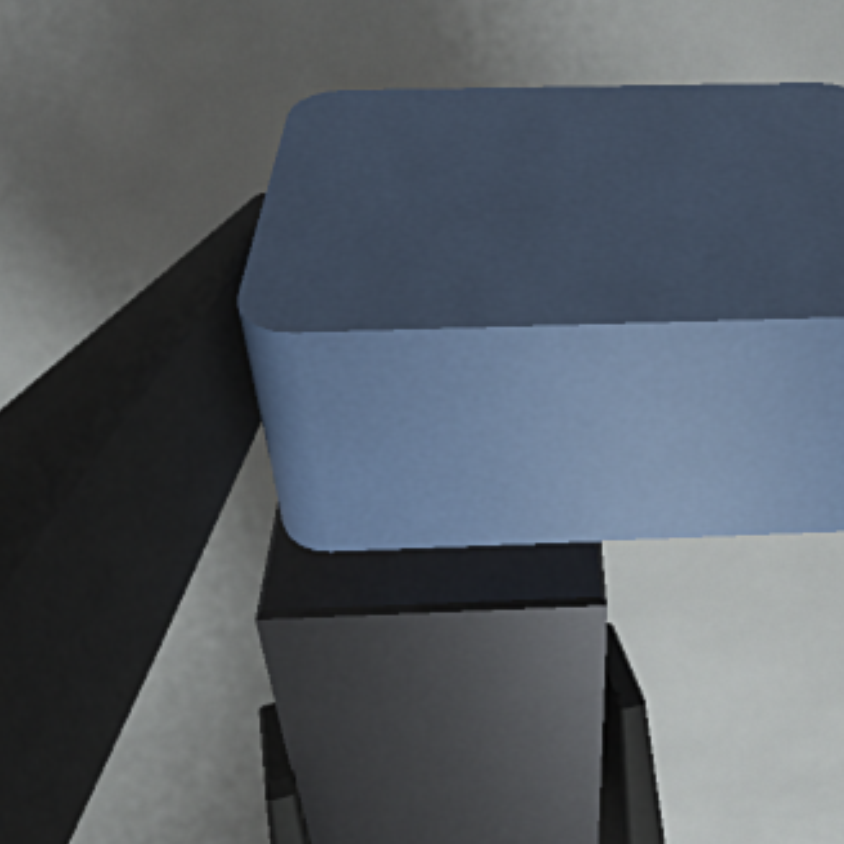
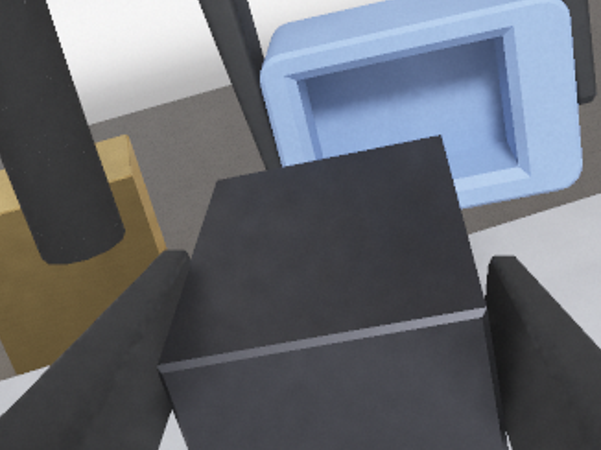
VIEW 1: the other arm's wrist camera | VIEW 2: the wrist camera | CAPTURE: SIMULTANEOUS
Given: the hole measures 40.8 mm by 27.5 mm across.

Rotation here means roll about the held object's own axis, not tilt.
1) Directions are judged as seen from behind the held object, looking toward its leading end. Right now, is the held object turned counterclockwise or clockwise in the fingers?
Counterclockwise
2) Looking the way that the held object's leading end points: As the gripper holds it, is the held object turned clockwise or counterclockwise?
Counterclockwise
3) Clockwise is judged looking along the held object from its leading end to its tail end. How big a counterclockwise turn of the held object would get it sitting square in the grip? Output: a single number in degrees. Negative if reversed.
13
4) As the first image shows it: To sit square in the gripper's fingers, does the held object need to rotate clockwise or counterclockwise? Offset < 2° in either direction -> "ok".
Counterclockwise
